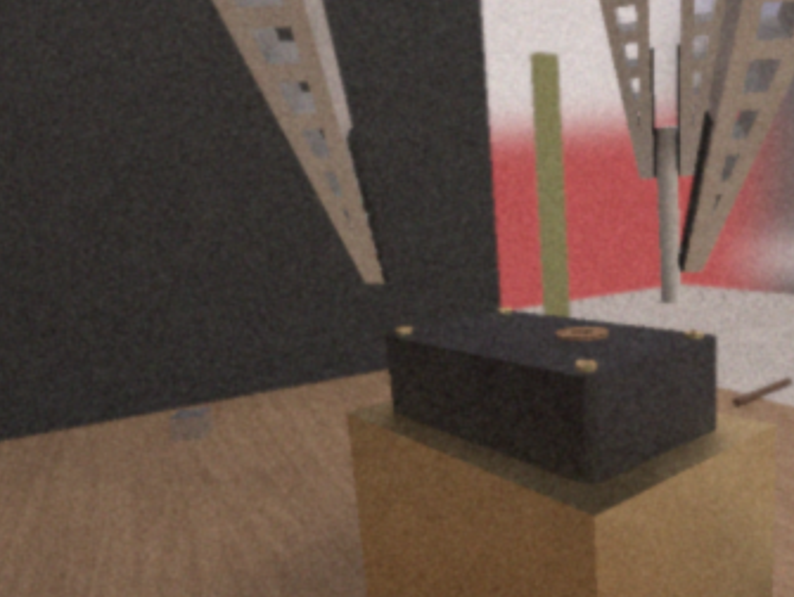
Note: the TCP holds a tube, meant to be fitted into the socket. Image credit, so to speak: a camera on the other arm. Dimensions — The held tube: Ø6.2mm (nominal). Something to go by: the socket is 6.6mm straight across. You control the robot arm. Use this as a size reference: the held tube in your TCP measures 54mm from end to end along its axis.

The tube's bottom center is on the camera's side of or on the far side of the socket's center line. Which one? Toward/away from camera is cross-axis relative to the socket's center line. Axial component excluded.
Far side

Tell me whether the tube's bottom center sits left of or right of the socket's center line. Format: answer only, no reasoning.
Right

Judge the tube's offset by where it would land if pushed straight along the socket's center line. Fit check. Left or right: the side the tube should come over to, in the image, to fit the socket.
Left

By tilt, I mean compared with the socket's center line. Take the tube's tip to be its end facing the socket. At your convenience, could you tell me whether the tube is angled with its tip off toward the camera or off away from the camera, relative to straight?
Away

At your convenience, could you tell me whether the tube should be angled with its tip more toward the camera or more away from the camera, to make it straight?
Toward
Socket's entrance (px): [581, 331]
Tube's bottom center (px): [671, 301]
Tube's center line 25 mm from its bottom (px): [668, 224]
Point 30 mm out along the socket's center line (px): [577, 224]
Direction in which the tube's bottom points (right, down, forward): [0.11, 0.94, 0.31]
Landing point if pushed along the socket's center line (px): [671, 309]
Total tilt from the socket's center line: 7°
